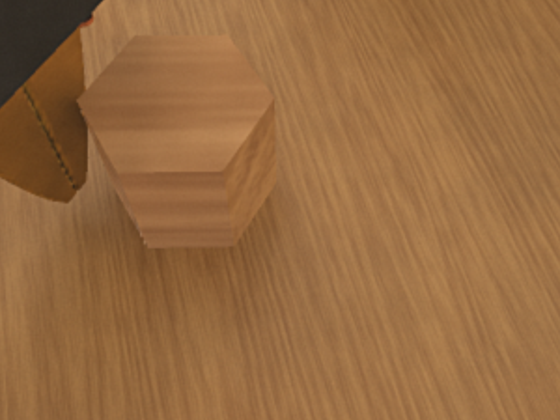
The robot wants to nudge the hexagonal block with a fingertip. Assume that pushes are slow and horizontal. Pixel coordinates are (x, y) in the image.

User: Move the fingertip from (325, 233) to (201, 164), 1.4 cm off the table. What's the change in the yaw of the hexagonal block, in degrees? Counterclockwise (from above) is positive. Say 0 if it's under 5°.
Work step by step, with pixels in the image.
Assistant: In the image, it goes mostly left.
The center of mass is at (186, 145). Projected to the push's height, it's at (188, 157).
The push's line passes through the center of mass.
Pushing left, through the center of mass, slides it with almost no turn.
Answer: 0
